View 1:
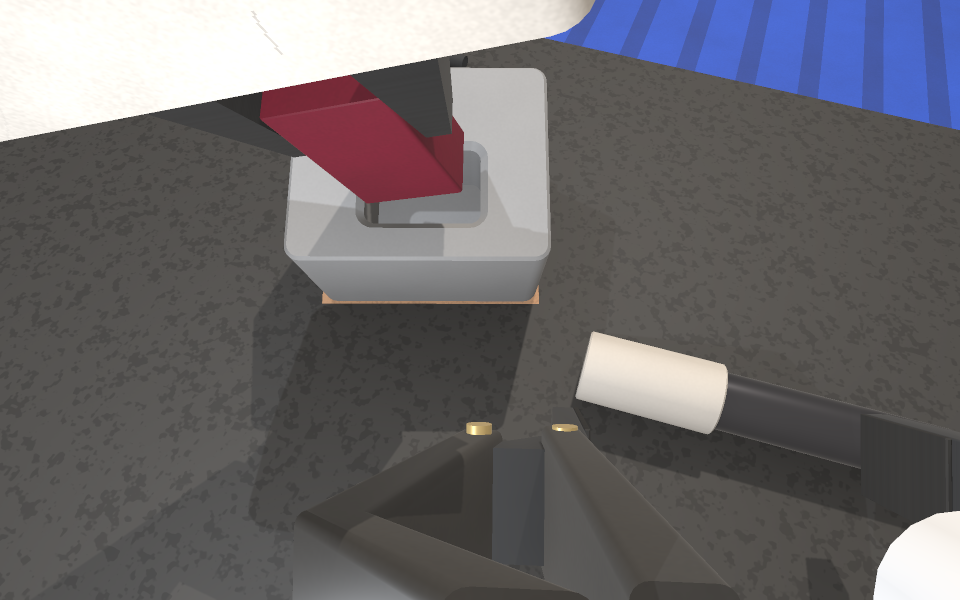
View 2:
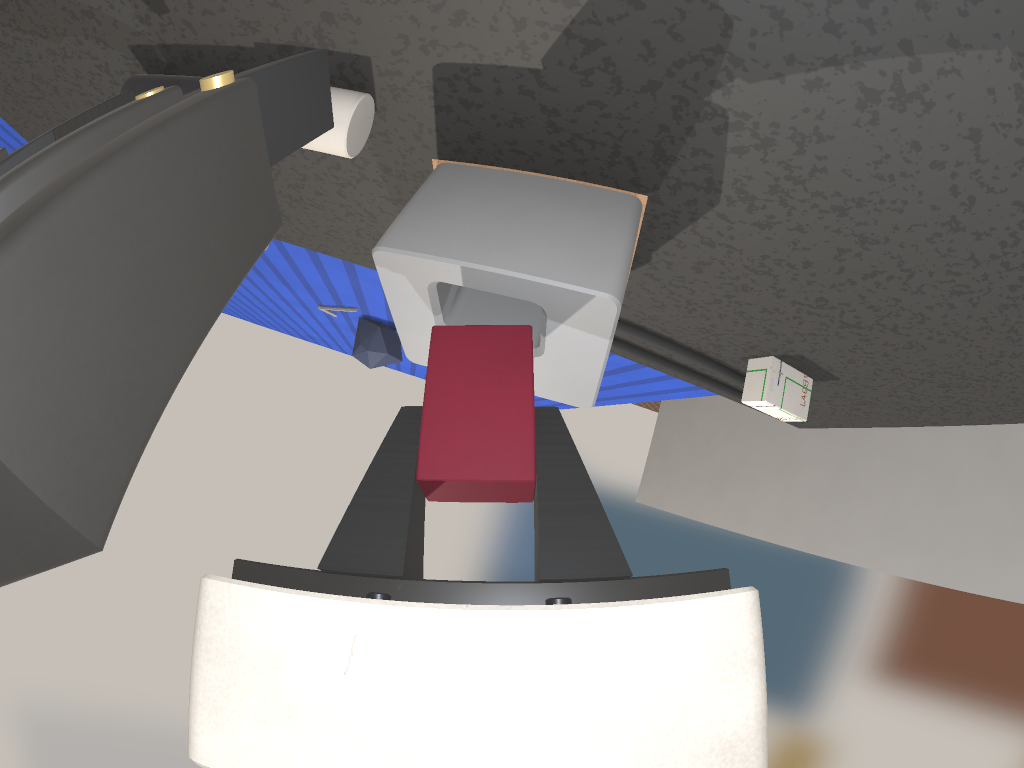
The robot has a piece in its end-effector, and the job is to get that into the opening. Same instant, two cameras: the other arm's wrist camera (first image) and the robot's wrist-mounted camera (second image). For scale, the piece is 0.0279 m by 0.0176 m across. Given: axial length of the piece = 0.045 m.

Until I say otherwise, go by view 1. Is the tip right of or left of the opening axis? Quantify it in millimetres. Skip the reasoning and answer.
Left, 1 mm
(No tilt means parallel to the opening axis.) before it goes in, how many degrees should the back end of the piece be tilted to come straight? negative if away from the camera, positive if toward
+4.5°
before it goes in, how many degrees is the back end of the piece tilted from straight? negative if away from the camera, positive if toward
-4.5°
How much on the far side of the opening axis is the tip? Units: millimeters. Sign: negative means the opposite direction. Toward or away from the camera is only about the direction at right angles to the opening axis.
1
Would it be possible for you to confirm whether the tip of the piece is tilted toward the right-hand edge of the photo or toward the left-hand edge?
It is tilted toward the right-hand edge.
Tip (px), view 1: (414, 167)
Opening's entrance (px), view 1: (422, 183)
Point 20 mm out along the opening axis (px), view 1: (414, 148)
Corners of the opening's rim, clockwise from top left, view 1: (365, 147), (480, 147), (480, 221), (362, 220)
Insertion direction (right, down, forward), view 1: [0.00, 0.24, 0.97]
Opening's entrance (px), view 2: (486, 320)
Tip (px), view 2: (483, 343)
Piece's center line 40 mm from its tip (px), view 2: (478, 474)
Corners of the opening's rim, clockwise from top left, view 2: (432, 284), (540, 308), (537, 355), (442, 331)
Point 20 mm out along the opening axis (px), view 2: (462, 374)
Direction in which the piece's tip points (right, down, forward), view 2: [0.00, -0.86, 0.52]
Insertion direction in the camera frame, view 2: [0.31, -0.81, 0.49]
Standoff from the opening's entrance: 7 mm
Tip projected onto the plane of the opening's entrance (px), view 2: (491, 324)
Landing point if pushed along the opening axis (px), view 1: (417, 179)
